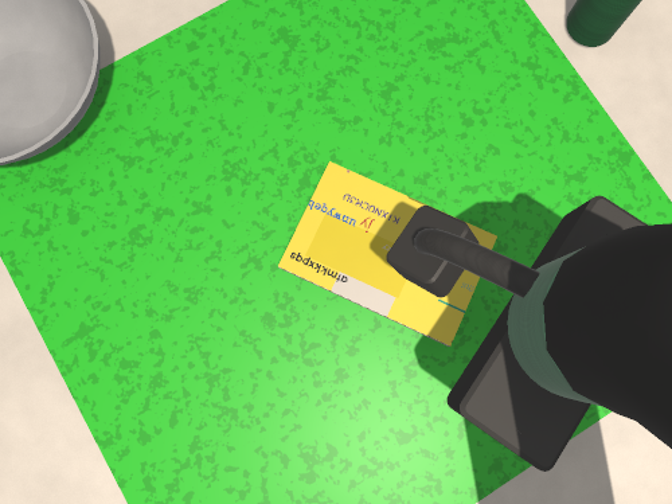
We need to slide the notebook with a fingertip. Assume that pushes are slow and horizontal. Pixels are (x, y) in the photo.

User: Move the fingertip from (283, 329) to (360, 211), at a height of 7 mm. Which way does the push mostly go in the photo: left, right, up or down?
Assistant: up

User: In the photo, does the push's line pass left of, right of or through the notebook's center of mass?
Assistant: Left of it

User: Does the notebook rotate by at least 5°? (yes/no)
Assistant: yes
